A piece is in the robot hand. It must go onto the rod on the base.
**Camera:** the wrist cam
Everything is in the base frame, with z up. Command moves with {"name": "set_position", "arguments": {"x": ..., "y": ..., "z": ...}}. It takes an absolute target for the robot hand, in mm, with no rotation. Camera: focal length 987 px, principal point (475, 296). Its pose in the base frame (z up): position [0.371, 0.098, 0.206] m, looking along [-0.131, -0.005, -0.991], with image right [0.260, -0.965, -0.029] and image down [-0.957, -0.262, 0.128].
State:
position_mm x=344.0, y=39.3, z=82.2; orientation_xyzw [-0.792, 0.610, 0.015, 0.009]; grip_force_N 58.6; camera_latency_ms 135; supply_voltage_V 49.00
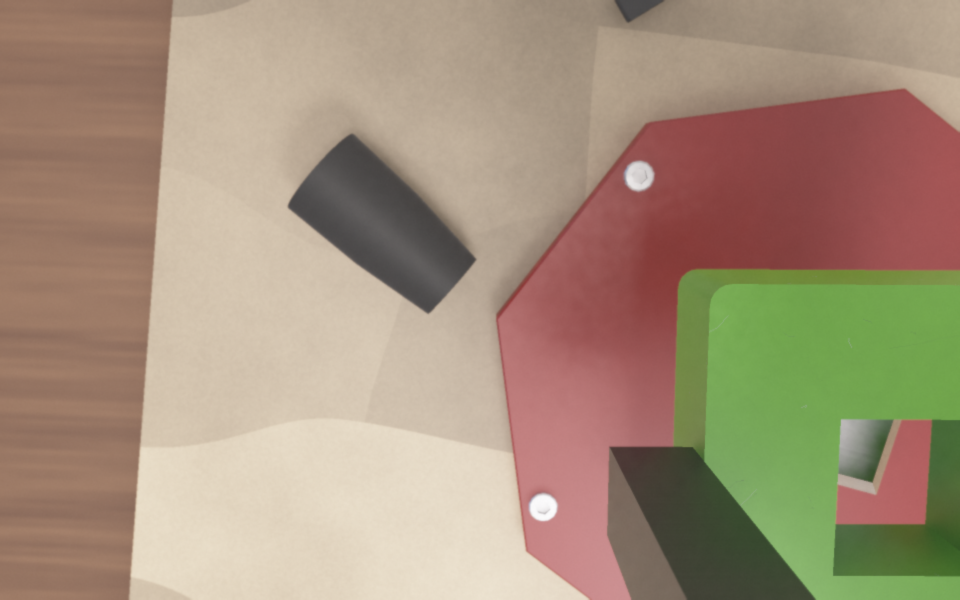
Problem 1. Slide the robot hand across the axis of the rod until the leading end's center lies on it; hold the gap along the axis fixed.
{"name": "set_position", "arguments": {"x": 345.1, "y": 39.3, "z": 82.2}}
